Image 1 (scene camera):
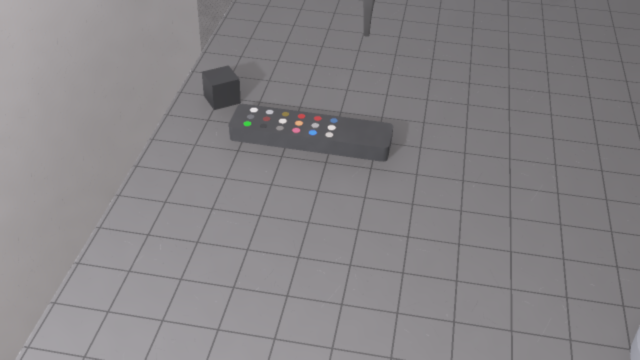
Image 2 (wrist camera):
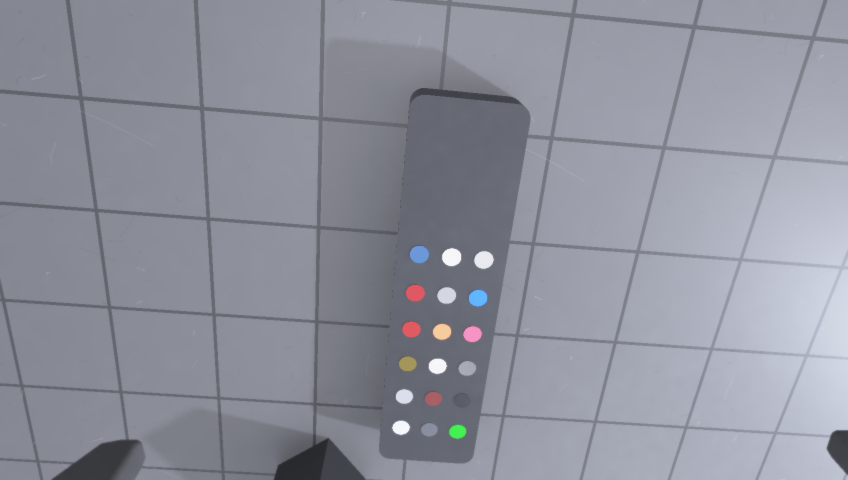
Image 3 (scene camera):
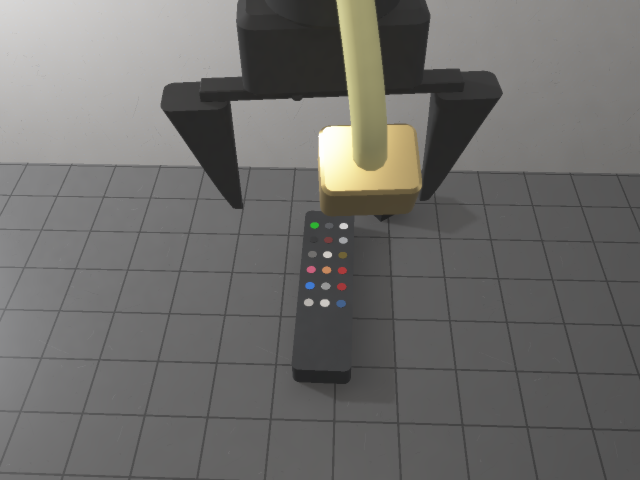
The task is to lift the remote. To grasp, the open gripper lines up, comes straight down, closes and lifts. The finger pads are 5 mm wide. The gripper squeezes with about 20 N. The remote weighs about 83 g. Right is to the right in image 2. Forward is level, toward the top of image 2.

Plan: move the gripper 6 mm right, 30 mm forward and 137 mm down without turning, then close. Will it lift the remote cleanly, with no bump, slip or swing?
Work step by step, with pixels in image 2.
Open fingertips: (317, 94) and (606, 92)
Their height above the table: 7 mm
Way in: clear.
The fingers overlap it by 9 mm from their tips.
They meet a corner or a slope.
That's too steep for friction to hold.
Answer: No.

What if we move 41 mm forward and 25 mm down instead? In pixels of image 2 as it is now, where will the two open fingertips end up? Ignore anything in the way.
(164, 133) and (794, 128)

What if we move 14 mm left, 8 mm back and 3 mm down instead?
(73, 478) and (714, 469)

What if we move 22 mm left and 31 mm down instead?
(97, 336) and (611, 330)

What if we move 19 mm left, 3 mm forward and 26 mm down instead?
(99, 335) and (638, 328)
